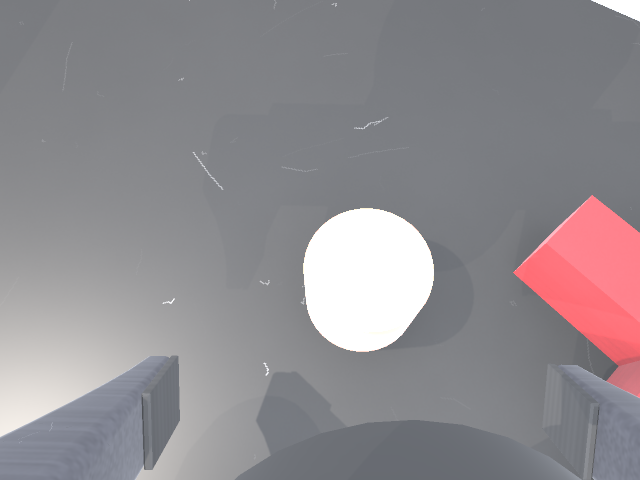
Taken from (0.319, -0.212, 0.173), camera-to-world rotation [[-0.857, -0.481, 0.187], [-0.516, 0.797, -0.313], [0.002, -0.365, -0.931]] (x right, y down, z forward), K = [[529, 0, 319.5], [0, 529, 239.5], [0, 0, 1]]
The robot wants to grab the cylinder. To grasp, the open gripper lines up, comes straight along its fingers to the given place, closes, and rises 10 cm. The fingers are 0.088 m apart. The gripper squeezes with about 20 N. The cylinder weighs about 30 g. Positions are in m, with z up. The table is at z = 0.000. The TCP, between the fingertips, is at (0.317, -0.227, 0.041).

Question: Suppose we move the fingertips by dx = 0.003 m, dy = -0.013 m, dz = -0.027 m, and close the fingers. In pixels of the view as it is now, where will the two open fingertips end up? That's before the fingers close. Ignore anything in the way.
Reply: (219, 352) and (515, 358)

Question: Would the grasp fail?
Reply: Yes
